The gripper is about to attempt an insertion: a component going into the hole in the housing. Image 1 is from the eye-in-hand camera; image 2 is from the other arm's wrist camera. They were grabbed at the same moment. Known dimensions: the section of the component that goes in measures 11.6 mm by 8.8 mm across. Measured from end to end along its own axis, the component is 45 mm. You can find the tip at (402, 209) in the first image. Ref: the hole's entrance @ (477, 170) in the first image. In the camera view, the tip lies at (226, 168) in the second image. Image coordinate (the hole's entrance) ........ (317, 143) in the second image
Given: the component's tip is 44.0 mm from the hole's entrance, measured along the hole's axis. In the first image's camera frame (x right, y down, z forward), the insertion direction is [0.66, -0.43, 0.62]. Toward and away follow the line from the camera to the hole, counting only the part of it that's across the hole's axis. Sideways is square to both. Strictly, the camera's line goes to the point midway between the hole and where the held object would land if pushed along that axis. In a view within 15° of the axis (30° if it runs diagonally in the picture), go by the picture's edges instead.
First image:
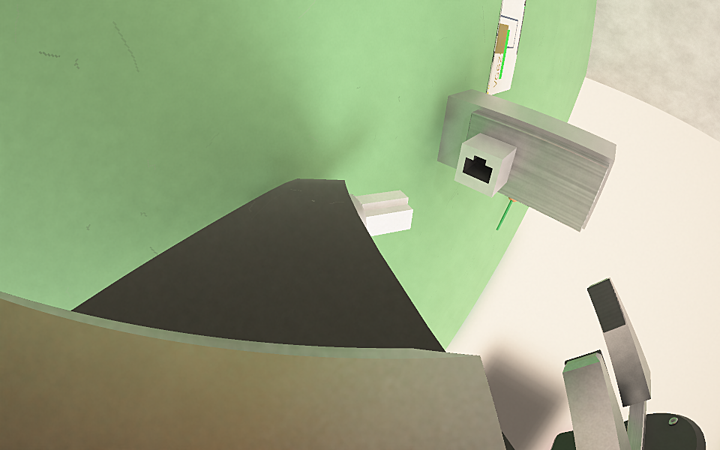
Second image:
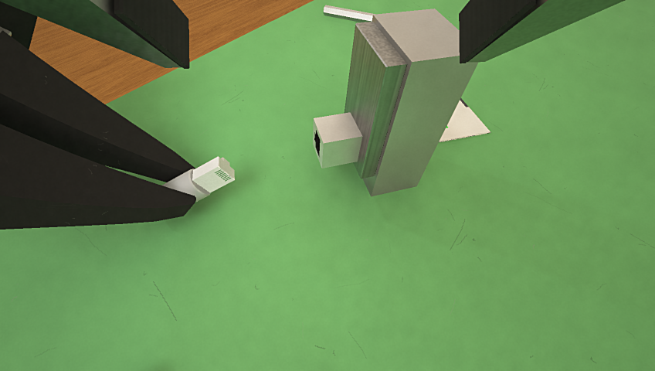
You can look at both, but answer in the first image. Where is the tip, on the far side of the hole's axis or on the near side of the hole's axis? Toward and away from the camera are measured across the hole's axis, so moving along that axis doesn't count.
far side

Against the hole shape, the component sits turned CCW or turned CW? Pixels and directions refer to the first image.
CCW

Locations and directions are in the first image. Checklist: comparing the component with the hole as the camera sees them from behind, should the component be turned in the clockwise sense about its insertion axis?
Yes

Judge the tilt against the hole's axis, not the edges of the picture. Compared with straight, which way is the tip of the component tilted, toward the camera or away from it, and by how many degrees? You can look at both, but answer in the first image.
Toward the camera, 15°

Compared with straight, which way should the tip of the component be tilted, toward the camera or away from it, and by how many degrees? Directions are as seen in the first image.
Away from the camera, 15°

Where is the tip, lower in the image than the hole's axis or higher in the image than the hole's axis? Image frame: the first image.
higher

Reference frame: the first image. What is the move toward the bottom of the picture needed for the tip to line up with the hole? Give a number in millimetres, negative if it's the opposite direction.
4

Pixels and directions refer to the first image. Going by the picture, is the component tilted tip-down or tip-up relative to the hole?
tip-down

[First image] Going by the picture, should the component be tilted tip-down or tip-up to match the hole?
tip-up
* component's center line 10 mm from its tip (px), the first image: (372, 214)
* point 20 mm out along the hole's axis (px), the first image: (454, 188)
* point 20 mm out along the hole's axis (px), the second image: (276, 151)
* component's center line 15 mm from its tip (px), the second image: (201, 181)
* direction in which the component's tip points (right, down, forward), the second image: [0.88, -0.43, -0.21]
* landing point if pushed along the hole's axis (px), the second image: (317, 151)
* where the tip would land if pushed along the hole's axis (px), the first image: (465, 165)

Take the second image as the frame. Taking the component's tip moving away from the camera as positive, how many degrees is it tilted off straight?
-22°

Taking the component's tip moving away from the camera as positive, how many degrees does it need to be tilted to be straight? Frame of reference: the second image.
22°
